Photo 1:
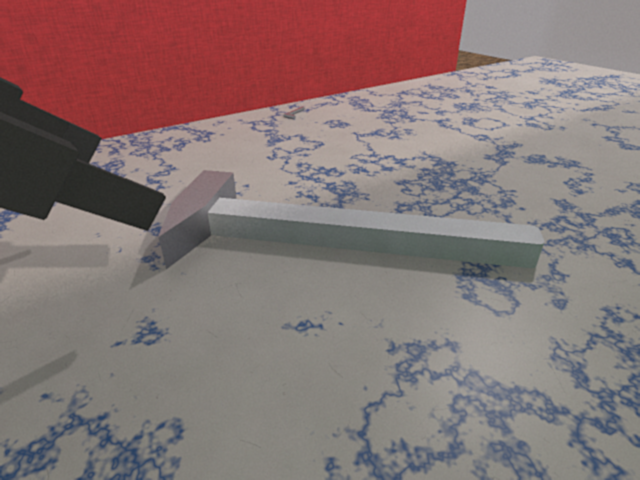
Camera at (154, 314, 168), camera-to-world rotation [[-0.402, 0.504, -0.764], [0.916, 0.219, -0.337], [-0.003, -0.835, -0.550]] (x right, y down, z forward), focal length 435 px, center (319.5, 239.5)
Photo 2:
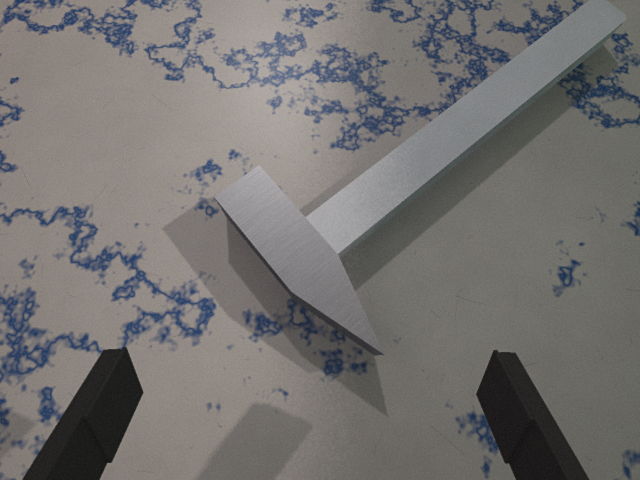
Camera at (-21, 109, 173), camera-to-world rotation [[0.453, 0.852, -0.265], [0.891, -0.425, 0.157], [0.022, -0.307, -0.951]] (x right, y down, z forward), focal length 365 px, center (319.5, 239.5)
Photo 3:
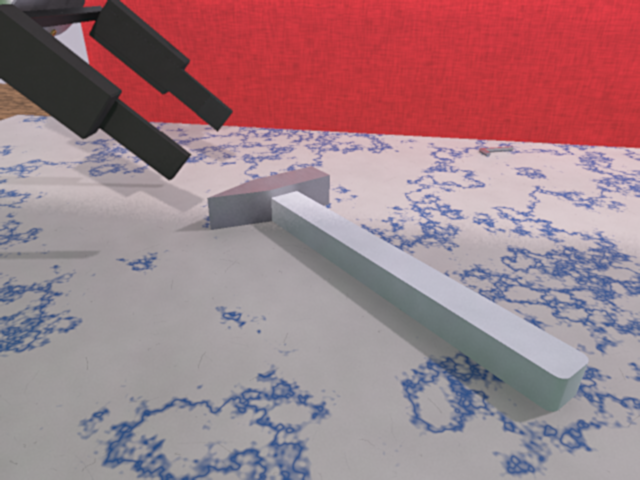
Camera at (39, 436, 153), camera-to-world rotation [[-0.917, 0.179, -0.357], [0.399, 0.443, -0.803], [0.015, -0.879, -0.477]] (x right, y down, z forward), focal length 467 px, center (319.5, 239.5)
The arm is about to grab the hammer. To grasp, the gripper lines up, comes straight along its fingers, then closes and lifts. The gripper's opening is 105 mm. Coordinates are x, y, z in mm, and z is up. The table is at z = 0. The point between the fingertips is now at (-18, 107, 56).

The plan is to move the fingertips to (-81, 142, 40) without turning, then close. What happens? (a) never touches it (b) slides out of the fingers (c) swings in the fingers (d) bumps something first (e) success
a

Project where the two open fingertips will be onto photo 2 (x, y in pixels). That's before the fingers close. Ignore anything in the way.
(187, 177) and (447, 181)

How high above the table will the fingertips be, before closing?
40 mm

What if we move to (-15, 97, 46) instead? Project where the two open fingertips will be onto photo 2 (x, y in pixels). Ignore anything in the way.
(120, 392) and (448, 394)
